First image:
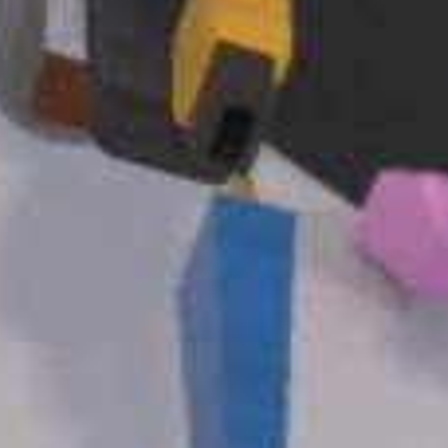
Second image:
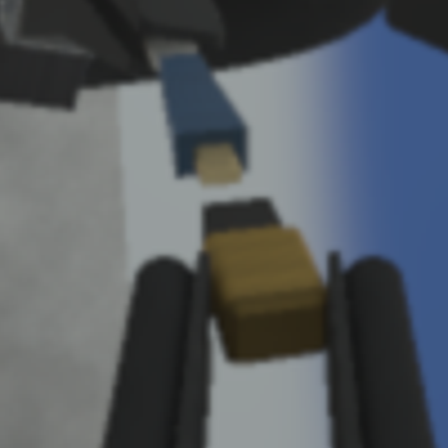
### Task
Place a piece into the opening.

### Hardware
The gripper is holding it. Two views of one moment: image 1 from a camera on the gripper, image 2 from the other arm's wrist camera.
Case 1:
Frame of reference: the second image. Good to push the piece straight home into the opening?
Yes. It's lined up and straight, so slide it straight in.
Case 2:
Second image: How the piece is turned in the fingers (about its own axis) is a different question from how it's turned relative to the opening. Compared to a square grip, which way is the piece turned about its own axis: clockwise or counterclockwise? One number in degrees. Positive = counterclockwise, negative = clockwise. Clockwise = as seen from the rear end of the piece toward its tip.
-17
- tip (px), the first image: (233, 202)
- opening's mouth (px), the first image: (231, 136)
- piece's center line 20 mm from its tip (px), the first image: (237, 347)
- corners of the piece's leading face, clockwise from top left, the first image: (231, 172), (257, 179), (236, 232), (210, 225)
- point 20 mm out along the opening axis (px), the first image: (233, 266)
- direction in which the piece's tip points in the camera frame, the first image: [-0.01, -0.62, 0.78]
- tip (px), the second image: (221, 178)
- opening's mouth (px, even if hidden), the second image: (236, 219)
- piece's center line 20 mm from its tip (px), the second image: (197, 114)
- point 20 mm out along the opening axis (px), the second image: (208, 148)
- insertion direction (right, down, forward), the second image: [0.22, 0.33, -0.92]
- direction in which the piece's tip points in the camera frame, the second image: [0.22, 0.33, -0.92]
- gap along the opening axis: 11 mm
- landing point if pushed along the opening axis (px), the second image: (237, 219)
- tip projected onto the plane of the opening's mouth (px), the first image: (232, 134)
